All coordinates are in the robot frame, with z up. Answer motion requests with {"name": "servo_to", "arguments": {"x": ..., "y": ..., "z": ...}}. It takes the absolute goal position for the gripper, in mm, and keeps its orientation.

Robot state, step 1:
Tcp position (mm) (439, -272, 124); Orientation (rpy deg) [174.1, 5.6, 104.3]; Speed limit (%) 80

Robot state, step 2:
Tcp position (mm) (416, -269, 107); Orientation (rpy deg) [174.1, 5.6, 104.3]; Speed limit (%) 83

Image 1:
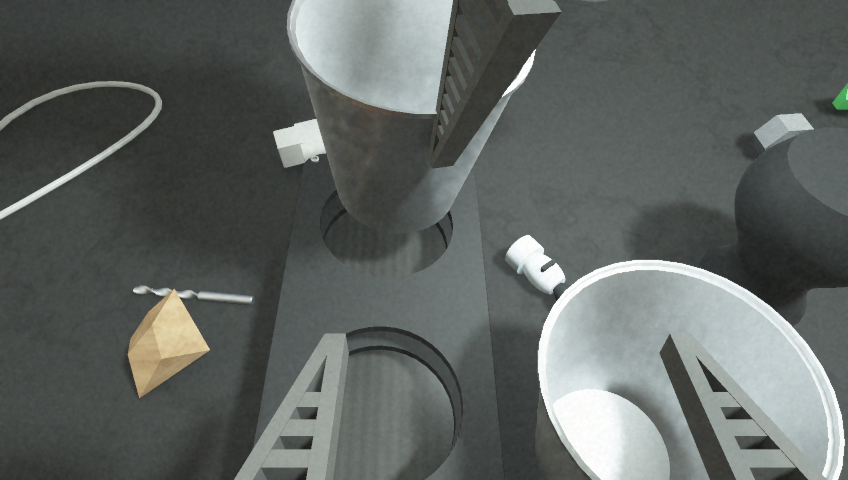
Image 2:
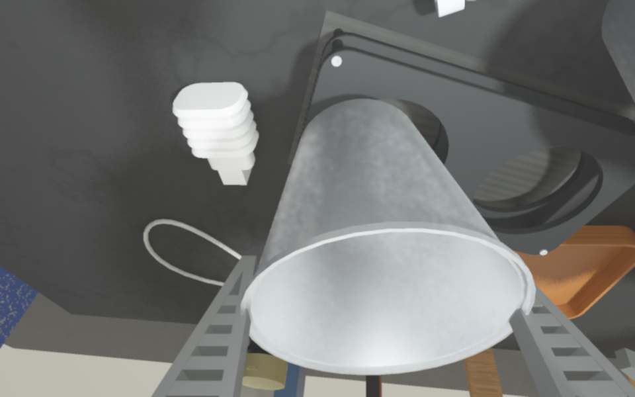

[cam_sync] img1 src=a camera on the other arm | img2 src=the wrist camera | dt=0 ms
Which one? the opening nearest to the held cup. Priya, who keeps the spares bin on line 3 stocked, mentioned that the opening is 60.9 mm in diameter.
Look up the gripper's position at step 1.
(439, -272, 124)

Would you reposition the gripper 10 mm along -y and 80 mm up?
{"name": "servo_to", "arguments": {"x": 416, "y": -279, "z": 187}}
